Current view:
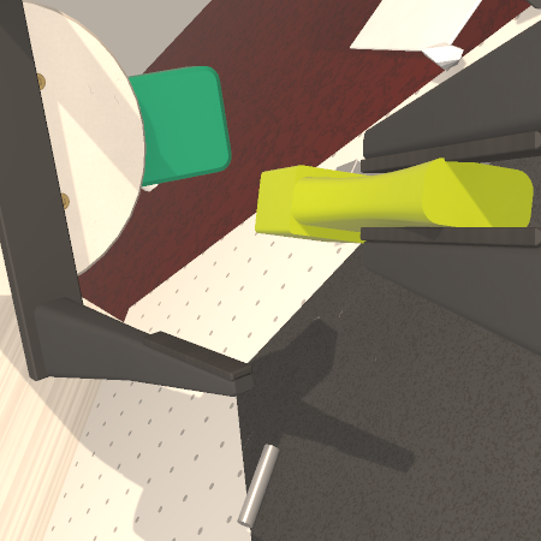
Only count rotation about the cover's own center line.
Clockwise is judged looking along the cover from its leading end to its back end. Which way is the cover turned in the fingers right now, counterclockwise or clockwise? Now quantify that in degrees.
counterclockwise, 7°

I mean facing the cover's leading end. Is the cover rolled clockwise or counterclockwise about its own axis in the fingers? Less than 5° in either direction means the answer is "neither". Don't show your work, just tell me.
counterclockwise

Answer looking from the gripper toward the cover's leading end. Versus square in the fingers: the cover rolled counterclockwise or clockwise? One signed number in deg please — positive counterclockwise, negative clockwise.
-7
